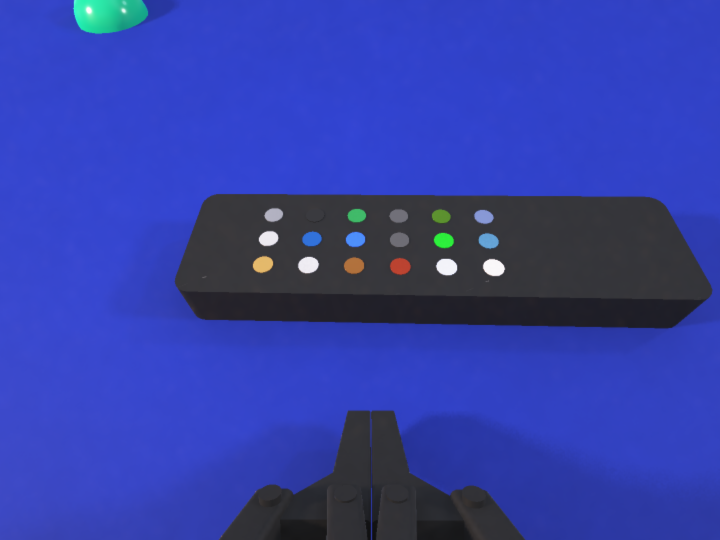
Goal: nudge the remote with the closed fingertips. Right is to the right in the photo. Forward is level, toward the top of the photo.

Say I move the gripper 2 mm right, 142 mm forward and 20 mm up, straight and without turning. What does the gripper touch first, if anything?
The remote

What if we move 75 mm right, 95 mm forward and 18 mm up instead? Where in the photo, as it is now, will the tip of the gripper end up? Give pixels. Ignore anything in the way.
(559, 164)

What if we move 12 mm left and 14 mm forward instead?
(330, 387)

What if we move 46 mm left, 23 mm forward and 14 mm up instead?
(217, 340)

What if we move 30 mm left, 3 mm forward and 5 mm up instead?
(265, 417)
